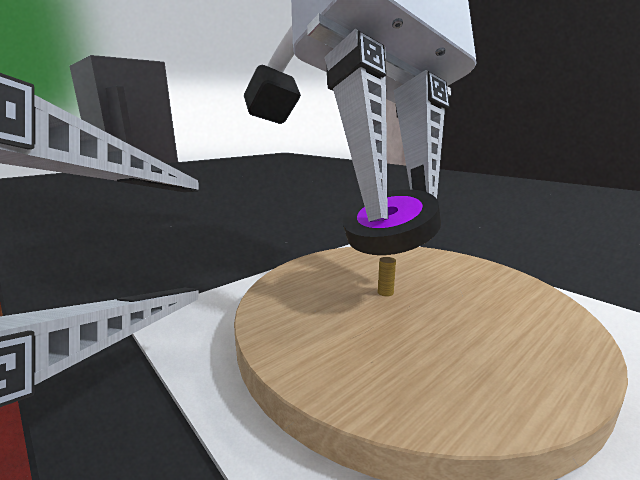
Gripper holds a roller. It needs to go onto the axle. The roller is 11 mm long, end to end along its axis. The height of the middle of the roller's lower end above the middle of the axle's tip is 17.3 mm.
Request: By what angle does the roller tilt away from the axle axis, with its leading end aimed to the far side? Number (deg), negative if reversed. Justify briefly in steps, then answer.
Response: Leading end at (392, 229)
10 mm back along its center line: (389, 211)
If it were straight, that would be at (393, 210)
The difference has a component of 1.1 px to the near side
At about 0.51 px/mm, that's 1.1 / 0.51 = 2.2 mm
Its rear end leans asin(2.2 / 10) = 13° that way, so its leading end points to the far side
So: 13
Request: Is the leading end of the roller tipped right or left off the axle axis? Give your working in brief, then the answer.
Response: Leading end at (392, 229)
10 mm back along its center line: (389, 211)
If it were straight, that would be at (393, 210)
The difference has a component of 4.8 px left
At about 2.08 px/mm, that's 4.8 / 2.08 = 2.3 mm
Its rear end leans asin(2.3 / 10) = 13° that way, so its leading end points right
So: Right
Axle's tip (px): (387, 259)
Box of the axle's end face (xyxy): [379, 256, 396, 263]
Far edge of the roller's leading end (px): (391, 208)
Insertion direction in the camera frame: [0.01, 0.94, 0.33]
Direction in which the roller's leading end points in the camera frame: [0.28, 0.84, 0.48]
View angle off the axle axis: 68 deg
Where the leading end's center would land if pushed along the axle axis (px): (390, 261)
